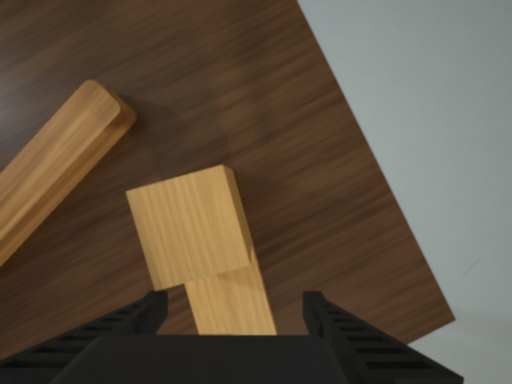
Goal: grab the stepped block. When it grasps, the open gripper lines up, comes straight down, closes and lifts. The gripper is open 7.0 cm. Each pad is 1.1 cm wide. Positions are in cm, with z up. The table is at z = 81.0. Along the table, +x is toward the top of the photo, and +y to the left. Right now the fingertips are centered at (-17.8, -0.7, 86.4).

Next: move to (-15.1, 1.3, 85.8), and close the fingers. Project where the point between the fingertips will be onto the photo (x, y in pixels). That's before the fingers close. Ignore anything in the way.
(198, 250)

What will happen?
It's held firmly, and lifts cleanly.

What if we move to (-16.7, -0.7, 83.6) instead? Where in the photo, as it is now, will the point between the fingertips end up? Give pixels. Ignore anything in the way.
(238, 266)

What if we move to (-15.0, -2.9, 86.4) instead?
(279, 251)

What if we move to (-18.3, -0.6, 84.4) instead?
(236, 297)
